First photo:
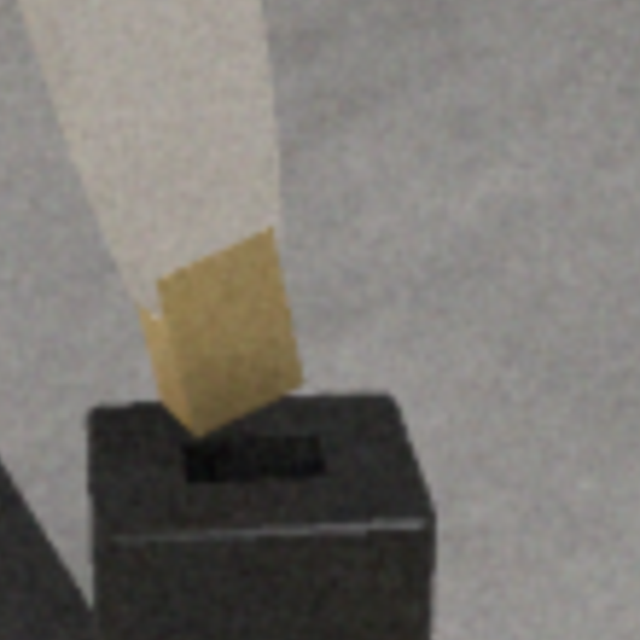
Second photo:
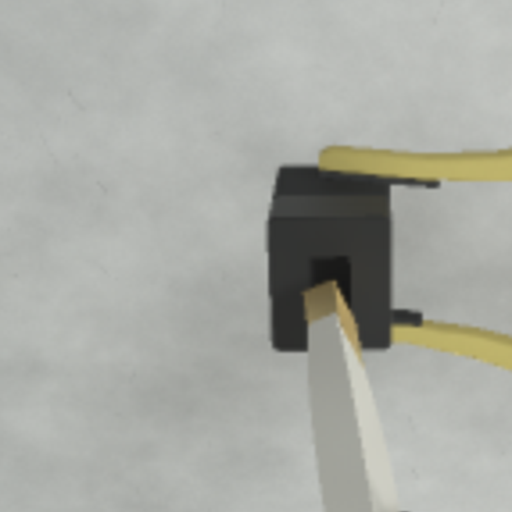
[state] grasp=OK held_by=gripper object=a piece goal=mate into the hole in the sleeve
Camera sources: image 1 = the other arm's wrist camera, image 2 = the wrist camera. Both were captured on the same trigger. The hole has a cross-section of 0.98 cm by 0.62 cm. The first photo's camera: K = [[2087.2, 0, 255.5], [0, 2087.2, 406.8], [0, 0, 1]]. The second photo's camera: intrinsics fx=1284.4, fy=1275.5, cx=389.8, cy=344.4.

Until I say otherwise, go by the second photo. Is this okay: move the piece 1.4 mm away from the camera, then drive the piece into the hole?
Not yet. That move goes the wrong way. Tilt the piece's back end 7° left and 11° toward the camera, pivoting on its tip. Twist it 23° clockwise, as seen from its back end. Shift the piece 1.4 mm toward the camera. Then push it straight in.
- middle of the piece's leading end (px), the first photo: [233, 397]
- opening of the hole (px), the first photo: [253, 459]
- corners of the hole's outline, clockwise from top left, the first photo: [180, 441], [318, 434], [329, 477], [186, 484]
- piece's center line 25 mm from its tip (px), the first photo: [157, 70]
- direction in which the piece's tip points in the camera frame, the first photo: [0.18, 0.80, 0.57]
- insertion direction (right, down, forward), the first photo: [0.00, 0.88, 0.47]
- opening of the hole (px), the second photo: [330, 286]
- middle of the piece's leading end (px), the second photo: [329, 305]
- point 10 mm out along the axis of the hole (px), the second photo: [328, 310]
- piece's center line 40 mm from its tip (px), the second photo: [357, 475]
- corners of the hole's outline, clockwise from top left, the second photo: [309, 257], [349, 256], [350, 314], [311, 314]
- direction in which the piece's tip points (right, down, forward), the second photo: [-0.13, -0.58, 0.81]
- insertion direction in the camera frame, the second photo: [-0.02, -0.41, 0.91]
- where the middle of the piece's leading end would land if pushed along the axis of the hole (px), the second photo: [329, 294]
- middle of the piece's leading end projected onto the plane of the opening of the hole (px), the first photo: [234, 459]
